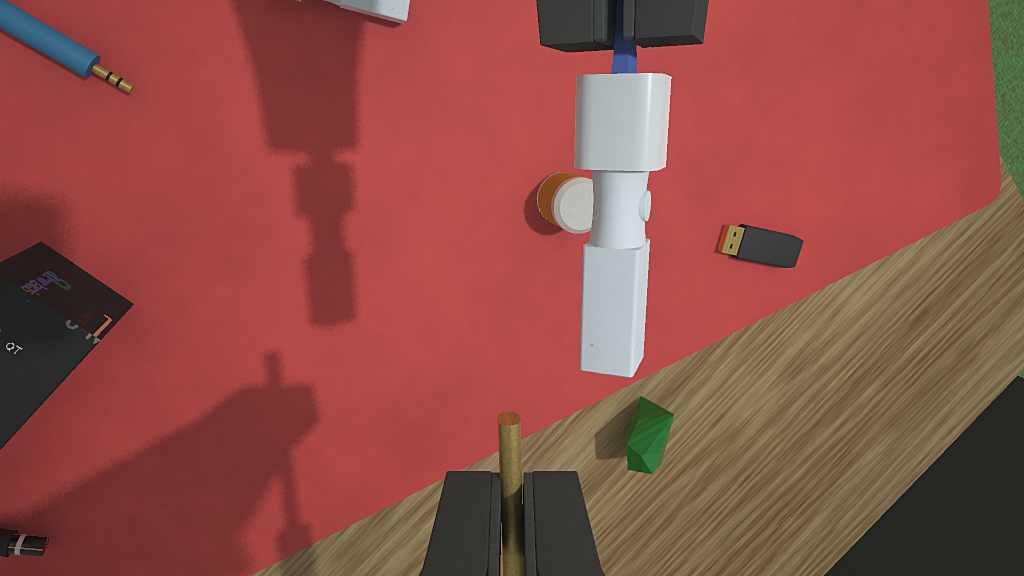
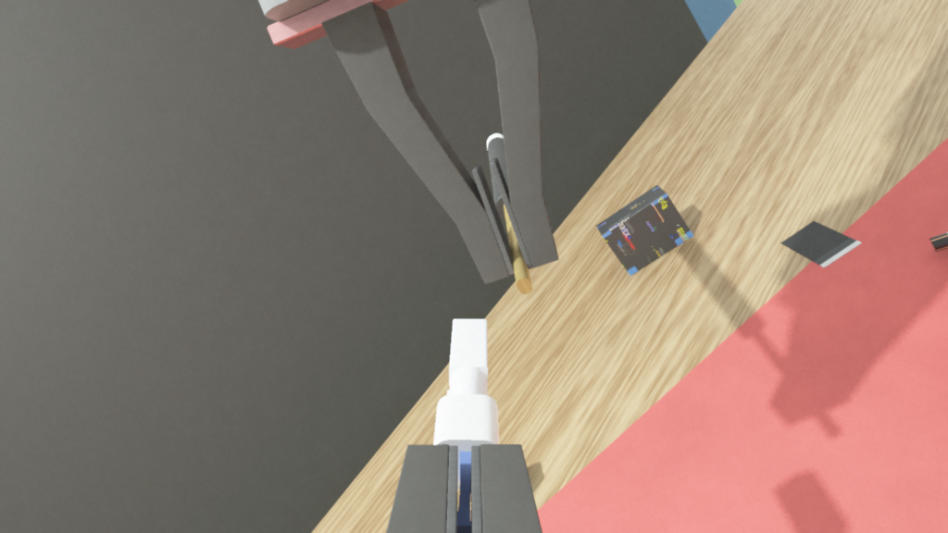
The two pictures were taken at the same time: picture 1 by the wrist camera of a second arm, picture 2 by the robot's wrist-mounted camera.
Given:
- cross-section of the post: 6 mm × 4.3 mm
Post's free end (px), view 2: (524, 286)
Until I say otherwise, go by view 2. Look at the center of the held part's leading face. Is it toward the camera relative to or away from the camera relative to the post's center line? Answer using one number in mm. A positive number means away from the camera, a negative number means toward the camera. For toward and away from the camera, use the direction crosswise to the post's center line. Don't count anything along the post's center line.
10.9
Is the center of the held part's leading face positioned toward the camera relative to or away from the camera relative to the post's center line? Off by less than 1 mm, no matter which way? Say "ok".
Away
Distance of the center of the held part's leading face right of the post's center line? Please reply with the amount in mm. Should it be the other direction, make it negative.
-18.5
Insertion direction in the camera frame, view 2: [-0.01, -0.44, 0.90]
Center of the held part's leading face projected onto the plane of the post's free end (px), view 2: (469, 320)
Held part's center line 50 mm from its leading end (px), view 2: (466, 451)
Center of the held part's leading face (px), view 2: (470, 335)
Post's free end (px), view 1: (508, 418)
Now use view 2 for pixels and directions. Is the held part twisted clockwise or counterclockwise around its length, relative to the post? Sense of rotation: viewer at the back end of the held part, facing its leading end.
Clockwise
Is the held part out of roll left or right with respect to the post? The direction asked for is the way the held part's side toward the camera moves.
Right
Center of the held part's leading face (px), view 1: (612, 363)
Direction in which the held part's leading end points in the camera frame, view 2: [0.01, -0.45, 0.89]
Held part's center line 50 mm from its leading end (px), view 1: (623, 102)
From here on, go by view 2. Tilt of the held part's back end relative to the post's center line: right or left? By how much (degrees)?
Left, 1°
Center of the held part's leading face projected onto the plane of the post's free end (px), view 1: (611, 403)
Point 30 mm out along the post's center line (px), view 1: (504, 268)
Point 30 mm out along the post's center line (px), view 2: (534, 338)
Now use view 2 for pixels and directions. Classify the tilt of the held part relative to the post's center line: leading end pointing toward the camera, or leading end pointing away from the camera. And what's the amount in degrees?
0°
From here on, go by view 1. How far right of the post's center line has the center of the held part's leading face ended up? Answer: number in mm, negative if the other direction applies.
20.3
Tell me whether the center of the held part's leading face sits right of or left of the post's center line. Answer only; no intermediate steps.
Right
